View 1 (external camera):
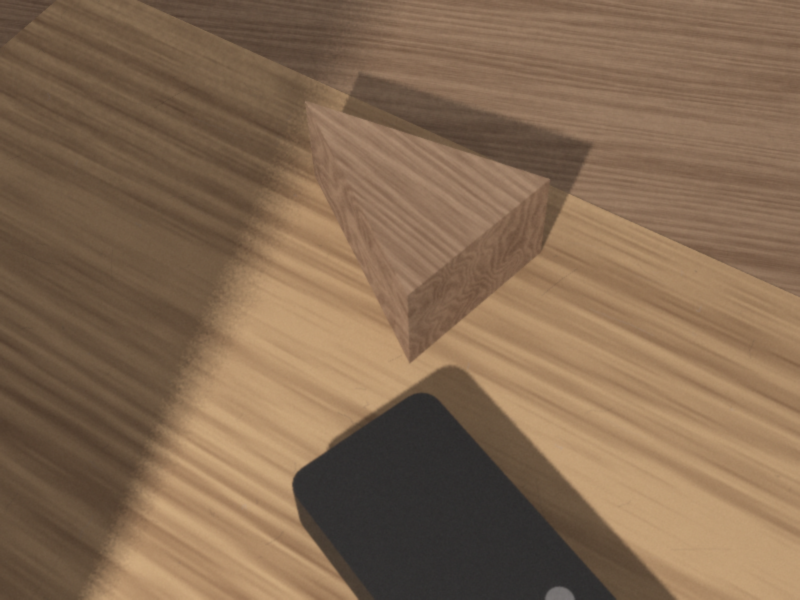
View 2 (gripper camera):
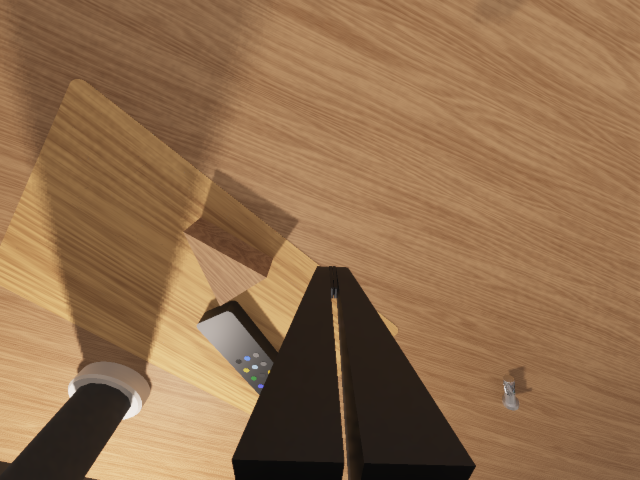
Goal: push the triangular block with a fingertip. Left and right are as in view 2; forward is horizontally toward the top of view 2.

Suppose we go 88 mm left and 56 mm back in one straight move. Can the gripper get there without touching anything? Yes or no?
Yes
